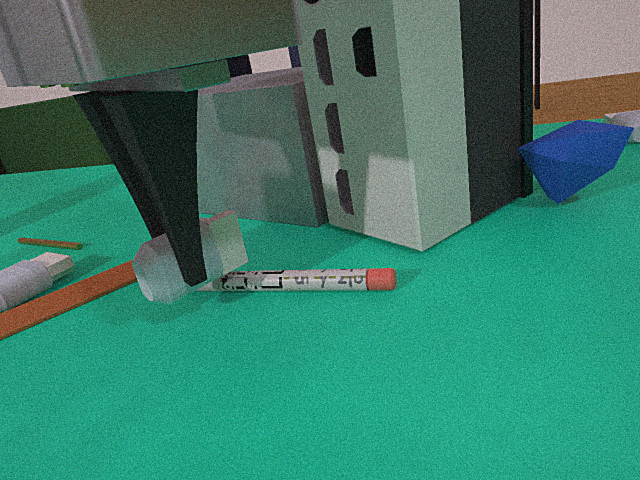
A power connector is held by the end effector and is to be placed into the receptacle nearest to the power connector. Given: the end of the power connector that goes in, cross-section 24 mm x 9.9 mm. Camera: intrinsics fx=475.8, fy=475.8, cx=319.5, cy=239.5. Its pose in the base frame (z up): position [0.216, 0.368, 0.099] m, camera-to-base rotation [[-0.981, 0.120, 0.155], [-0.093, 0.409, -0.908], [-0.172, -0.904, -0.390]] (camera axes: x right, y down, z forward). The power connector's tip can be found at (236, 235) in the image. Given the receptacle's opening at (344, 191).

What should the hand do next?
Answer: Tilt the power connector's rear end 3° toward the top of the picture and 6° away from the viewer, pivoting on its leading end. Shift the power connector 1 mm toward the bottom of the picture and 1 mm away from the viewer. Then push it straight in.
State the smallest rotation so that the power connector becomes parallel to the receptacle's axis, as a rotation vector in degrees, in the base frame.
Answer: [0, 0, -7]
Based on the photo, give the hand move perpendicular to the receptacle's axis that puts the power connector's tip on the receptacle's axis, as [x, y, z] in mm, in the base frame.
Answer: [0.0, 0.0, -1.4]
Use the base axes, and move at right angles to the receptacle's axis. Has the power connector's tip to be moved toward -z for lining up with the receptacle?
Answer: Yes
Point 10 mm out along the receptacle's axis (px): (329, 198)
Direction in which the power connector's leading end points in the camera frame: [0.69, -0.40, 0.60]
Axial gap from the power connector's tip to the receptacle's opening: 64 mm
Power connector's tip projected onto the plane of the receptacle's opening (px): (343, 189)
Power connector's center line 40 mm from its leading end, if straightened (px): (148, 272)
